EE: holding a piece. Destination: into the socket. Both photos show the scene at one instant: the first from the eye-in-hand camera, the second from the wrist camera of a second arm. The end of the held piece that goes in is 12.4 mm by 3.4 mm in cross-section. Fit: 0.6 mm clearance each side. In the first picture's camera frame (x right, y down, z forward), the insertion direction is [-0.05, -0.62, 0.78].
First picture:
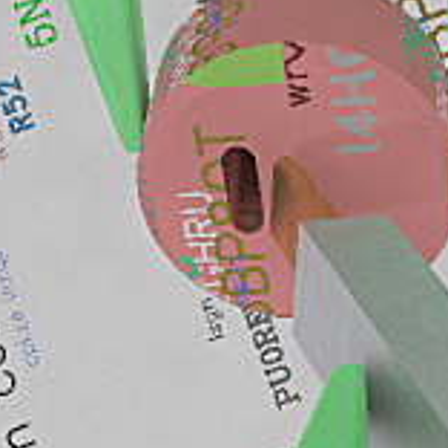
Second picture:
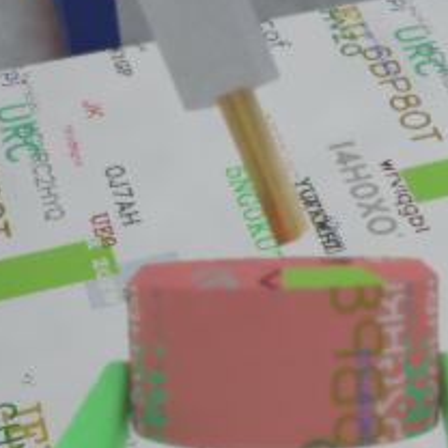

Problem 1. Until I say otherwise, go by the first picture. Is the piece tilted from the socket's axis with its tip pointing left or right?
left
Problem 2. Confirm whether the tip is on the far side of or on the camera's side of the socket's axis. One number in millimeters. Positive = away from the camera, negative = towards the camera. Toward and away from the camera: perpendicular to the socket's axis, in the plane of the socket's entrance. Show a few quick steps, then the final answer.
The first picture: tip at (283, 198), socket at (243, 191)
The second picture: tip at (294, 237), socket at (335, 261)
Let g be the gap along the axis, d the offset away from the first picture's camera, and s the offset to the right in the first picture
s ≈ 5.3 mm
In the first picture it looks 0.2 mm out along the axis: 0.54 g + 0.84 d - 0.02 s = 0.2
In the second picture it looks 3.5 mm out along the axis: 1.0 g + 0.04 d + 0.01 s = 3.5
Solving: g = 3.5 mm, d = -1.9 mm
Final answer: -1.9
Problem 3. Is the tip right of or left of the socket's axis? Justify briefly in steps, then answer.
Tip at (283, 198), socket at (243, 191)
Gap along the axis ≈ 3.5 mm
Pushed straight in, it lands at (284, 183)
Its miss has a component of 40.4 px right
Scale that way ≈ 7.66 px/mm
Offset = 40.4 / 7.66 = 5.3 mm
Final answer: right
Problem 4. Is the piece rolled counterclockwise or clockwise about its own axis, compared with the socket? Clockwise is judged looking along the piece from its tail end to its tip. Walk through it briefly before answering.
Across its tip, its midline runs from (271, 199) to (295, 197)
Matched to the socket, that would run from (271, 201) to (295, 194)
So it's rolled about 11° clockwise
Final answer: clockwise
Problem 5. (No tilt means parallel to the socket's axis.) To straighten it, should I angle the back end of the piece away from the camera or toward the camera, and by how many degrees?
Away from the camera, 8 degrees
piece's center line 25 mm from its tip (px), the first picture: (351, 292)
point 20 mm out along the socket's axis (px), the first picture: (232, 280)
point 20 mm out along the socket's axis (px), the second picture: (332, 114)
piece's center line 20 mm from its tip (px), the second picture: (237, 99)
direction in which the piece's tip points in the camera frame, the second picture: [0.38, 0.91, 0.16]
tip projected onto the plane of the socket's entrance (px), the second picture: (295, 262)
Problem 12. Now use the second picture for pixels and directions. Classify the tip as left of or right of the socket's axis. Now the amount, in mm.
5.5 mm left
